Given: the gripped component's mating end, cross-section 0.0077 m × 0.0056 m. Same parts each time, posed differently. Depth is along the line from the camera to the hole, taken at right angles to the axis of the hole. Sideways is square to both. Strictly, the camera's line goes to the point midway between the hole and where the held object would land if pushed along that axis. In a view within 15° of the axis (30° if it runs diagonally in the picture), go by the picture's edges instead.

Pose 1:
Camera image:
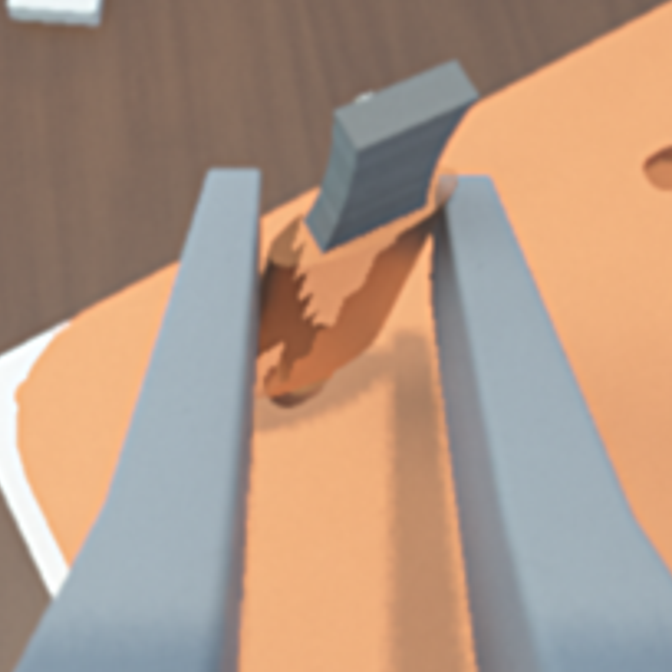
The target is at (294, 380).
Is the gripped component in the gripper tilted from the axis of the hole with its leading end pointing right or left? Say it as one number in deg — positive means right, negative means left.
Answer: -6
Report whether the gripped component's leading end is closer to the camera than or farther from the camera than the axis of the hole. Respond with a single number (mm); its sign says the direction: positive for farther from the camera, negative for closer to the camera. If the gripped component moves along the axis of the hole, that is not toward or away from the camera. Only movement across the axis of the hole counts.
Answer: -2
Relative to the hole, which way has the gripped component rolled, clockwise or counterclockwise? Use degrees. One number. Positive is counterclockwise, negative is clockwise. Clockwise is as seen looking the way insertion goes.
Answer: -2
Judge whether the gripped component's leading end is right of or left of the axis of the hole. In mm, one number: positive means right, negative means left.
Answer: +1
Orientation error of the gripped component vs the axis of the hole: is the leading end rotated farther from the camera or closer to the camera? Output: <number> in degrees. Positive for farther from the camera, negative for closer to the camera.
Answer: 0
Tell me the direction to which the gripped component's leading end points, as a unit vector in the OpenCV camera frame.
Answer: [-0.08, 0.47, 0.88]

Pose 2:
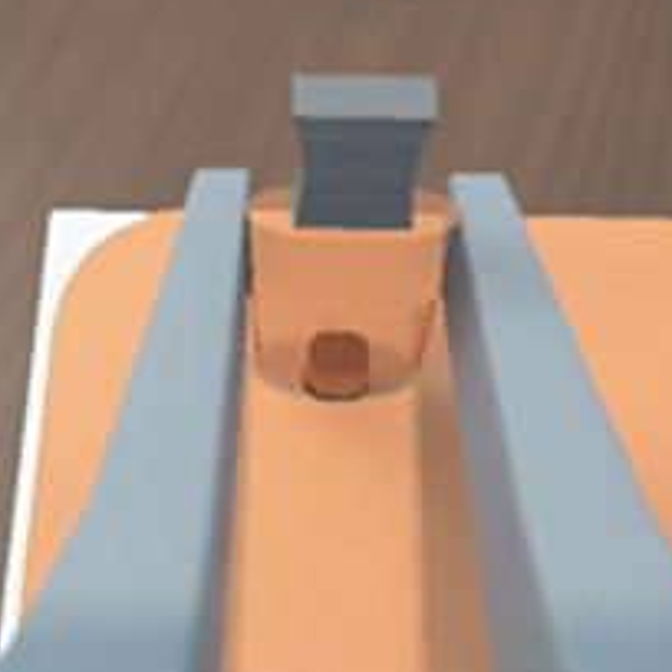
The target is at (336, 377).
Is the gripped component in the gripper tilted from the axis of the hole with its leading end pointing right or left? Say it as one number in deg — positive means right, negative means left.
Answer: 0
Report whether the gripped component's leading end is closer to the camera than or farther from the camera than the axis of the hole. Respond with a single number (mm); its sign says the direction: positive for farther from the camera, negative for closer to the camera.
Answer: 0
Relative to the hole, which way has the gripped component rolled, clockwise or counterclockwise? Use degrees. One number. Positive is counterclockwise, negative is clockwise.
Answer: 0
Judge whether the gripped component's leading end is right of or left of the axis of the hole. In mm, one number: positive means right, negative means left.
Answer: 0
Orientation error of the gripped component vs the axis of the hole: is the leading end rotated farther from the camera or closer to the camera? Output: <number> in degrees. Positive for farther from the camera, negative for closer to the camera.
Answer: 0
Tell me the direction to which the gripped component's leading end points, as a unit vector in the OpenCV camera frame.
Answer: [0.03, 0.49, 0.87]

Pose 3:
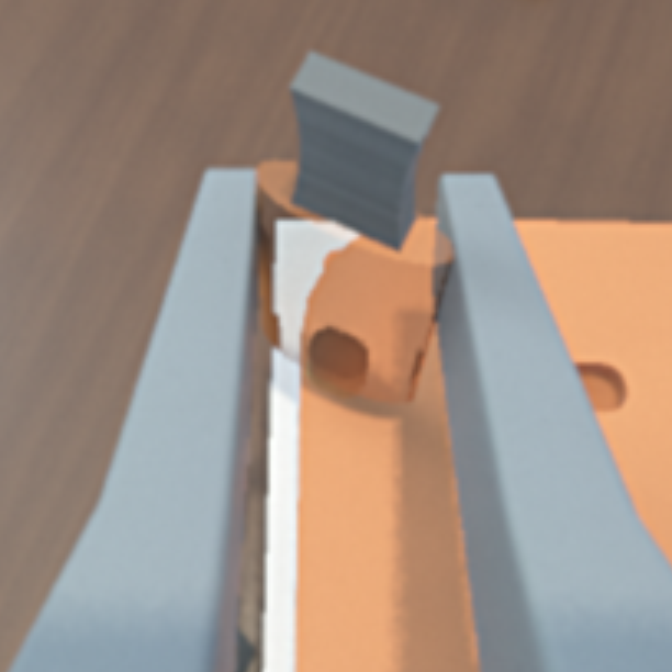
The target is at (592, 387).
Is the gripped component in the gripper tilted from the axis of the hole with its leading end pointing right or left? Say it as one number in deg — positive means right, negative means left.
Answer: 0
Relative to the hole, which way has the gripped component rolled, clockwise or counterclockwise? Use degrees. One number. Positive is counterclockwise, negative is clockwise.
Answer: -25
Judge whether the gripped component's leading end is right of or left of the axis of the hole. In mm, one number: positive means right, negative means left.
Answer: -31
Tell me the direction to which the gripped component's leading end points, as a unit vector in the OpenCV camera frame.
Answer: [0.03, 0.49, 0.87]

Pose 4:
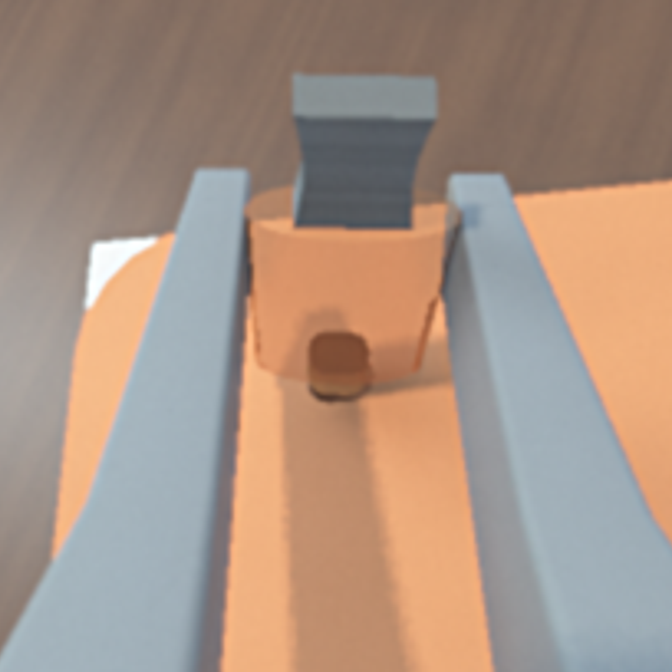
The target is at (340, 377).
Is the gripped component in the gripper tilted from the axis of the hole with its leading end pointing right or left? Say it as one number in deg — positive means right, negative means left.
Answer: -15
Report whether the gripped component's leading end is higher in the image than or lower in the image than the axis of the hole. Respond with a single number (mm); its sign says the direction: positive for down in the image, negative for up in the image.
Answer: 0
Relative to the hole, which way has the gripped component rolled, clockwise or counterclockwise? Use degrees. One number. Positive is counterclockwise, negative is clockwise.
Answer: 0
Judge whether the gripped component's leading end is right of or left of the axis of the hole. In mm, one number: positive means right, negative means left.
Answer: 0
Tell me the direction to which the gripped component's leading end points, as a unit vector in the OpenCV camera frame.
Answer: [0.03, 0.49, 0.87]

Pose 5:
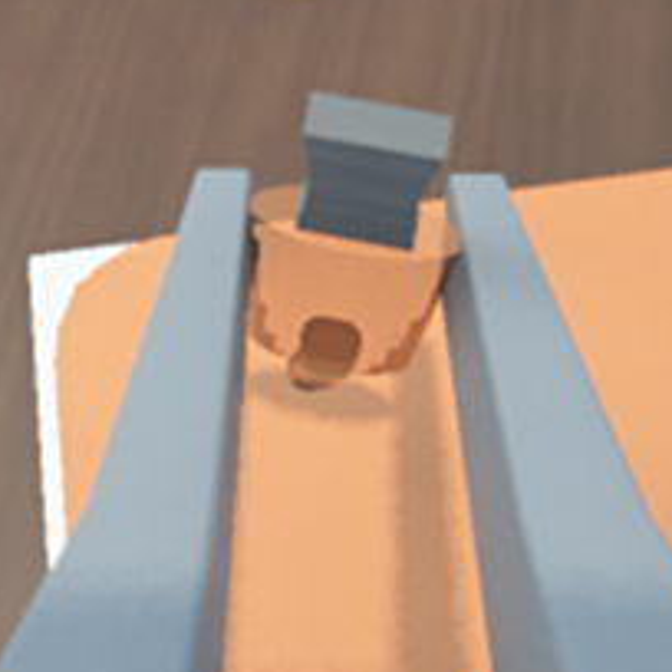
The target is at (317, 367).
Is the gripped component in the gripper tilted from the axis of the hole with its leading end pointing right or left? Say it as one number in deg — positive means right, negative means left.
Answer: -1
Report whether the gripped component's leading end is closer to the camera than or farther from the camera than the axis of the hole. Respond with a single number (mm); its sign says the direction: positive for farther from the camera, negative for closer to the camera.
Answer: -4
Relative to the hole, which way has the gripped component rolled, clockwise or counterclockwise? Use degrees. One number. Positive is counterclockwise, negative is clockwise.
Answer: -19
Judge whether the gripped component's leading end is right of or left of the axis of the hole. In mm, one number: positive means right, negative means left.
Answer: +1
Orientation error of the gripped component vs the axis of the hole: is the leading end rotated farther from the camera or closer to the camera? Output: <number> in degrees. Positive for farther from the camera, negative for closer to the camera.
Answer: +2
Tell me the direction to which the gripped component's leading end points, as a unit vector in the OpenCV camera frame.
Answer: [0.00, 0.43, 0.90]

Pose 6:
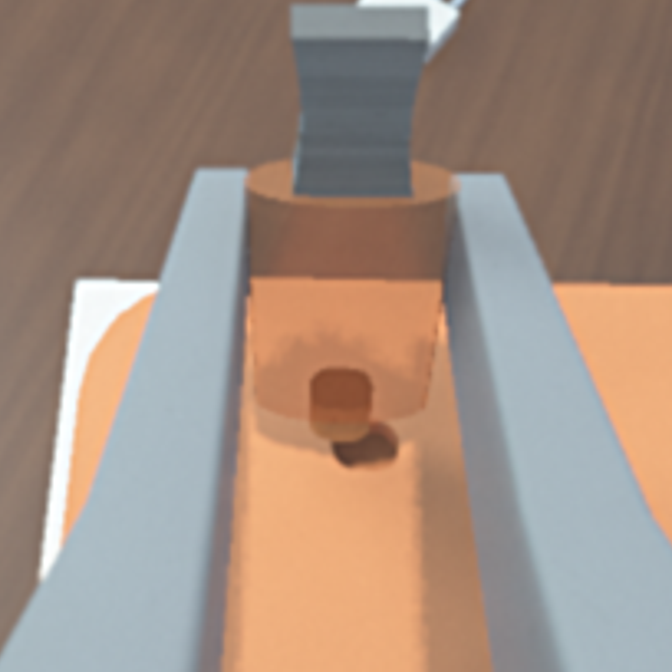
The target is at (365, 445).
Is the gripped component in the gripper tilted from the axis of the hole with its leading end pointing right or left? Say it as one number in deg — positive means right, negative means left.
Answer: +1
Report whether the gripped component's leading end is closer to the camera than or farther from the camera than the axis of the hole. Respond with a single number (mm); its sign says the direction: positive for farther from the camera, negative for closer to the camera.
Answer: 0
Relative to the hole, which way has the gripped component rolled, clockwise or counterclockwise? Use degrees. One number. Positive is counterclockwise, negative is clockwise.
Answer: 0
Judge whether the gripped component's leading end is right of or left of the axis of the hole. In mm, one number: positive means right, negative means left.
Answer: -4
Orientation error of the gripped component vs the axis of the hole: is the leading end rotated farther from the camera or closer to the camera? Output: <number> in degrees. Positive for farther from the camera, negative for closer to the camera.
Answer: -7
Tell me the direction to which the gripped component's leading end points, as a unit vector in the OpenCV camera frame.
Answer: [0.03, 0.65, 0.76]

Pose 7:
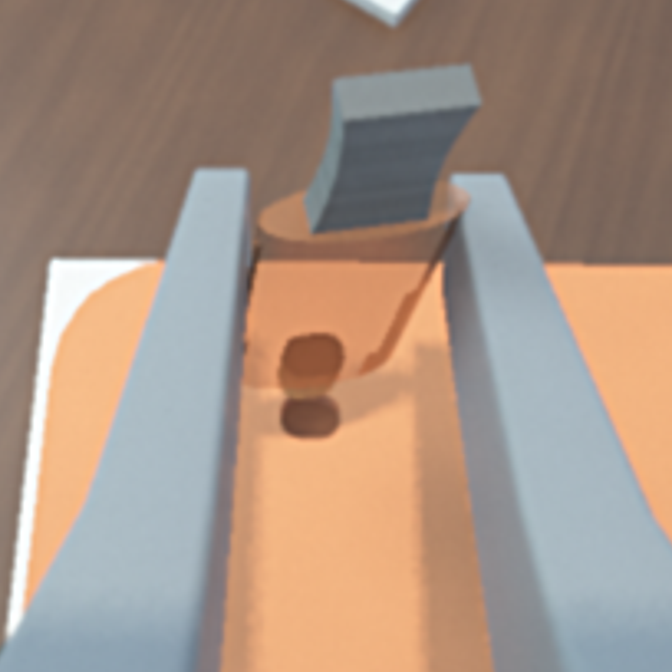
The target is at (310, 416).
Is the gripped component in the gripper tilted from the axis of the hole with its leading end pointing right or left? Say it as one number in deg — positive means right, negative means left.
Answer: -7
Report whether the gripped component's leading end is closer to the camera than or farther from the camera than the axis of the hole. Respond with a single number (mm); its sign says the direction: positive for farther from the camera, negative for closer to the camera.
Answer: 0
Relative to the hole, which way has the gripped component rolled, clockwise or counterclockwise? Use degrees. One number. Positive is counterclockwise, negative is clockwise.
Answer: +12
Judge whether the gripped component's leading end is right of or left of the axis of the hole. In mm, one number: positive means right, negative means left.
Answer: 0
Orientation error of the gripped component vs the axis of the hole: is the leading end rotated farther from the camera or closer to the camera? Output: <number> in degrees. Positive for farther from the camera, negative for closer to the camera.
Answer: -1
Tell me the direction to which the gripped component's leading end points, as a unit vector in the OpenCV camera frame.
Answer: [-0.08, 0.50, 0.86]

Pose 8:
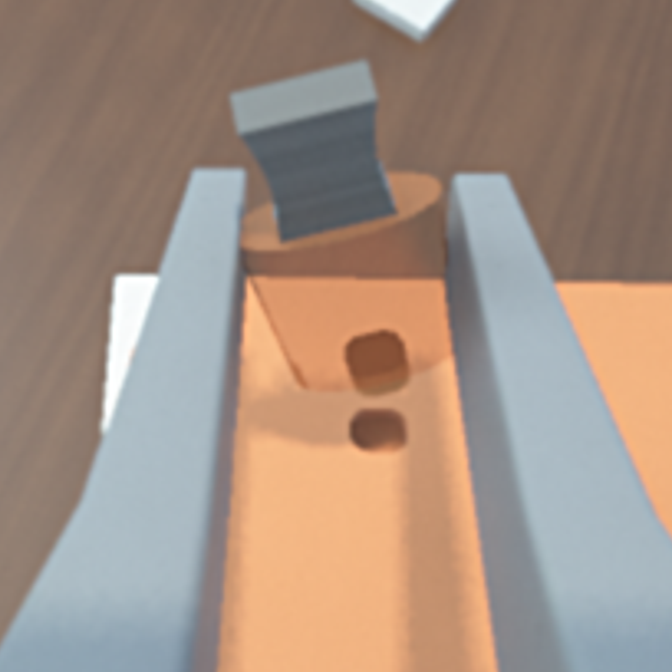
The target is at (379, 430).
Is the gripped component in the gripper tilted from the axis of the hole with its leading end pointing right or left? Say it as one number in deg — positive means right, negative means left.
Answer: +8
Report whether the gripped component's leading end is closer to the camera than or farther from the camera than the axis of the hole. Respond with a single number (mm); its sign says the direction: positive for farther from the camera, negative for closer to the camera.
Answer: 0
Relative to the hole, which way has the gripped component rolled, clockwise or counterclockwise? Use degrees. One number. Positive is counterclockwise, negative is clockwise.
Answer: +12
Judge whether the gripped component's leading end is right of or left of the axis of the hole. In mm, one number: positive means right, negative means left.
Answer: -1
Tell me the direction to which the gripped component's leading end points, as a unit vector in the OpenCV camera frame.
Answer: [0.18, 0.49, 0.85]
